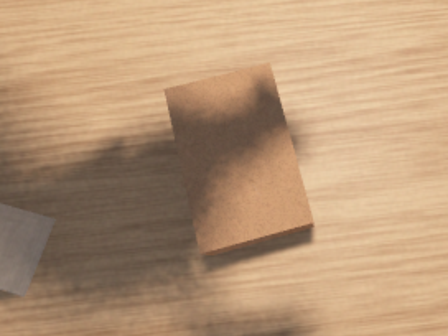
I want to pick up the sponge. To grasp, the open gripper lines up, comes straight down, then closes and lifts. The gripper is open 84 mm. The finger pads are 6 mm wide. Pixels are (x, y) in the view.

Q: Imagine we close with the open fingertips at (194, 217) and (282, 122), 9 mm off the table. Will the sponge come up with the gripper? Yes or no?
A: No
